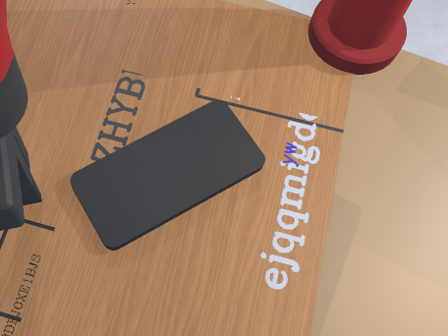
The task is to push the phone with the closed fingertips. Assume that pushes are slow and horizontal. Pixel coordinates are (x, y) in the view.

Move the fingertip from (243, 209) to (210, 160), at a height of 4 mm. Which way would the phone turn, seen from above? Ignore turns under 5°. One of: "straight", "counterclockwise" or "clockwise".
counterclockwise
